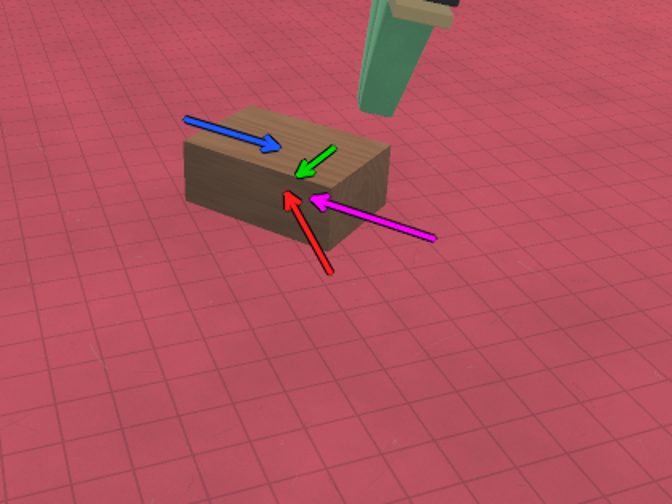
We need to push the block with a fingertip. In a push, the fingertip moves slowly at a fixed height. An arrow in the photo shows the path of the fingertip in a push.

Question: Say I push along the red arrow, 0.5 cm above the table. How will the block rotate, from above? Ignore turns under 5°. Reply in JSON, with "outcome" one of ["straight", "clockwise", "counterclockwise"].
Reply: {"outcome": "counterclockwise"}
